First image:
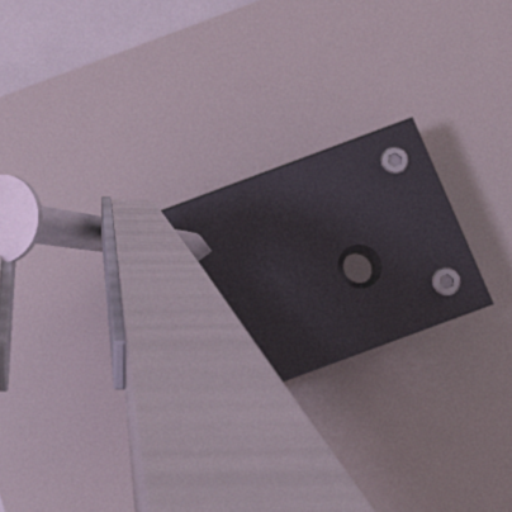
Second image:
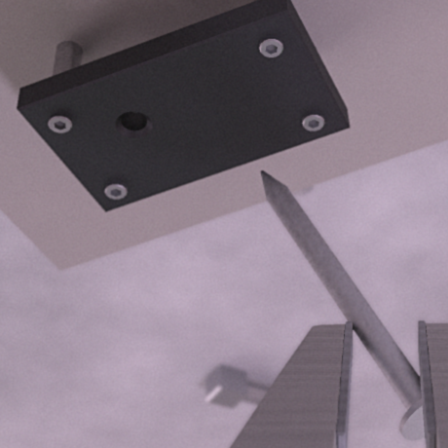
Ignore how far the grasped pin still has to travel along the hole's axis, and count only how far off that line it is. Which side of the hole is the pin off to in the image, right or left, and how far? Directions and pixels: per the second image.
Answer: Right, 22.7 mm
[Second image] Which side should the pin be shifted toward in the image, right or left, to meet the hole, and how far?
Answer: Left, 22.7 mm
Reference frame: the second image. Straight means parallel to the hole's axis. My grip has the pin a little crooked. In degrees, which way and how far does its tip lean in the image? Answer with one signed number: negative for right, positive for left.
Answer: 22°
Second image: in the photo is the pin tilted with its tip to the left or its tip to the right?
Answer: left
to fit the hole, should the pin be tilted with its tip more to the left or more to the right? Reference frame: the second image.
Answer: right
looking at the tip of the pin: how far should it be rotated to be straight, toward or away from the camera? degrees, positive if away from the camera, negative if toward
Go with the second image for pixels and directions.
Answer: -4°
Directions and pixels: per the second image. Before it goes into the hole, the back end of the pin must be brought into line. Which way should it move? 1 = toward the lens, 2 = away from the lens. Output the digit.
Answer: 2
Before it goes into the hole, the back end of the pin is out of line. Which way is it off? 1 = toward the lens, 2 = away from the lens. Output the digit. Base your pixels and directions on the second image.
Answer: 1
